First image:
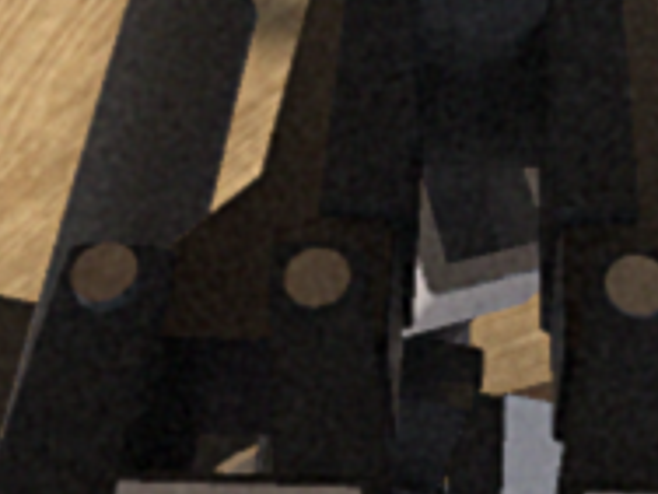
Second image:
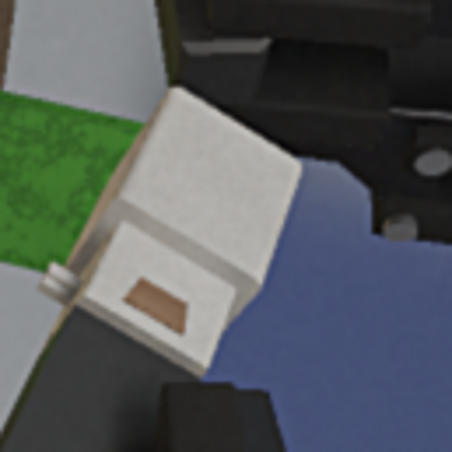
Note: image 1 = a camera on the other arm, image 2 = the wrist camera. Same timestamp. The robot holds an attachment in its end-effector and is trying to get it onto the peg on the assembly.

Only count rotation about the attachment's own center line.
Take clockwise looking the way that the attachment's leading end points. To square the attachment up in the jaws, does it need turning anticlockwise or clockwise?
Anticlockwise

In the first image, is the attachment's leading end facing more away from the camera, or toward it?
Toward
